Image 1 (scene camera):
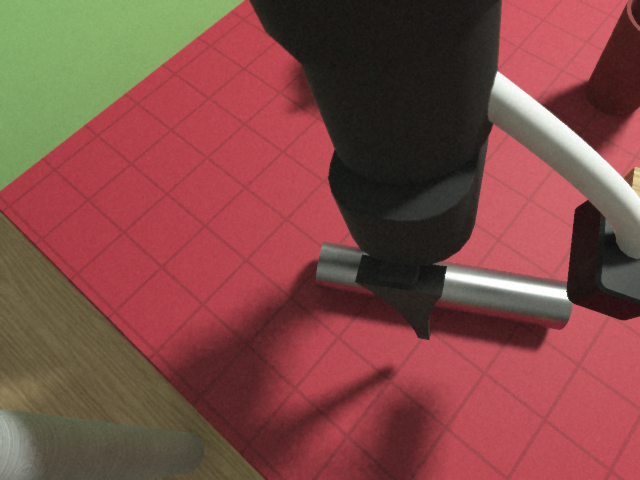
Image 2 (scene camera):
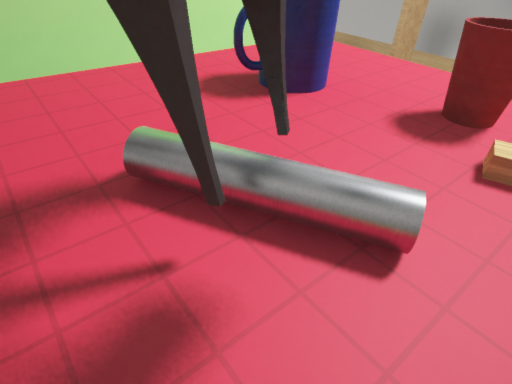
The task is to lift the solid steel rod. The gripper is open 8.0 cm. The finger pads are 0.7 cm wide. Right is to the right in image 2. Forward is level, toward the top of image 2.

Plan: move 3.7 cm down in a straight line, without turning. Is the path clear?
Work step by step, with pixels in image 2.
Path of the gripper's tip: [256, 163] to [253, 211]
Height above the table: 3.0 cm to -0.6 cm
After 2.9 cm, a finger hits the table at [274, 171].
Answer: No.
